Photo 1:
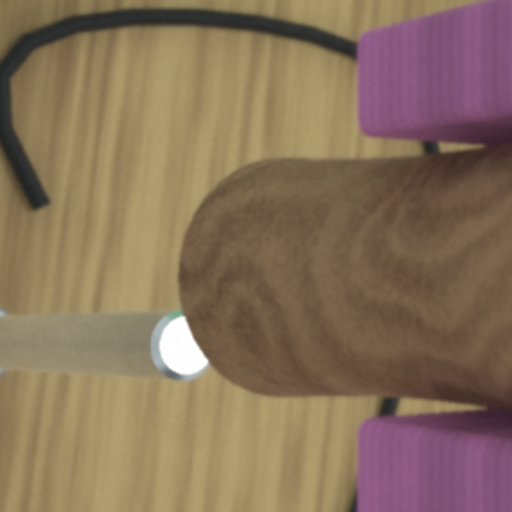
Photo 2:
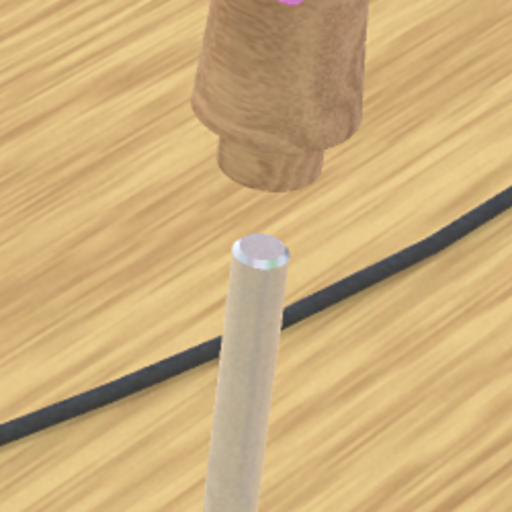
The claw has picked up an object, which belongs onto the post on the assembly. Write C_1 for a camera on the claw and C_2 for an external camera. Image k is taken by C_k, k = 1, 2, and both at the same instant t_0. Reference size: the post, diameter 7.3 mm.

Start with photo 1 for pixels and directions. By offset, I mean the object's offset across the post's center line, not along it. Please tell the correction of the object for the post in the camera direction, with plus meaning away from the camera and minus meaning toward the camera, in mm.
+3 mm
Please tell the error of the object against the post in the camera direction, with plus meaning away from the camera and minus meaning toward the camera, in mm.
-3 mm
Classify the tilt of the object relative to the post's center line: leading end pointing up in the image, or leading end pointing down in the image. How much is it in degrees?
up, 2 degrees
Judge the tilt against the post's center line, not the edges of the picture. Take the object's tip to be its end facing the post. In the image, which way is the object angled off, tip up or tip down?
Tip up
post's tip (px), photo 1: (186, 345)
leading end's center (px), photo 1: (241, 276)
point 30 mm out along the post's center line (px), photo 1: (344, 347)
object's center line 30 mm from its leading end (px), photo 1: (439, 276)
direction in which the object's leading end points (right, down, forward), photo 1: [-0.60, 0.05, 0.80]
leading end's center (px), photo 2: (268, 164)
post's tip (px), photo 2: (261, 246)
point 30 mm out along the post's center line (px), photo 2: (286, 46)
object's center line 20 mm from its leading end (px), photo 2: (287, 22)
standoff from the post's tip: 0.017 m
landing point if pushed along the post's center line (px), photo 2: (255, 279)
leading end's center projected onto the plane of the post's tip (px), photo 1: (160, 282)
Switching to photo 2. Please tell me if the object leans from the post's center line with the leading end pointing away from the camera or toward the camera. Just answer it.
toward
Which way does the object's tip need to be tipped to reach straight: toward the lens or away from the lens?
Away from the lens, by 2°.
